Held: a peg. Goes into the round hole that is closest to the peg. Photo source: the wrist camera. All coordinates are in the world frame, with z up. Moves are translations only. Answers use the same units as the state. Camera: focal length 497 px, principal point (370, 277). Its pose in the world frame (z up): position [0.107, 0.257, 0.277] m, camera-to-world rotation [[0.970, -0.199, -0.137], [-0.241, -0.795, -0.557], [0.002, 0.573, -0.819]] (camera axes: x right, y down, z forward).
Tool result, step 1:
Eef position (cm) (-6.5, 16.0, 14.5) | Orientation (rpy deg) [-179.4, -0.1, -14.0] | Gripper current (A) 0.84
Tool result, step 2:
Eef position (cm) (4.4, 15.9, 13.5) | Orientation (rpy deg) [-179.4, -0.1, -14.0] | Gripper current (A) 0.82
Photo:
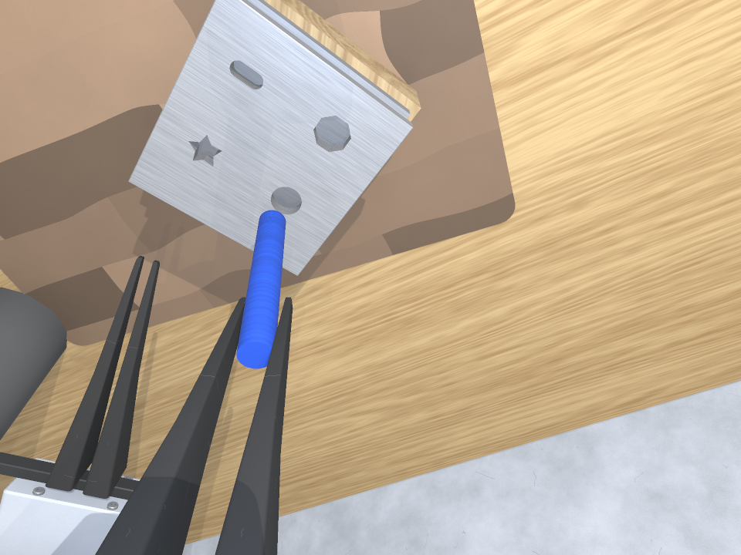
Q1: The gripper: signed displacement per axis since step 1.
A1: (10.9, -0.1, -1.0)
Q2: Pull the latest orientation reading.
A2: [-179.4, -0.1, -14.0]
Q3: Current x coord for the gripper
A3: 4.4
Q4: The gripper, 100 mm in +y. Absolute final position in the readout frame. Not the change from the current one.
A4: (4.4, 25.9, 13.5)
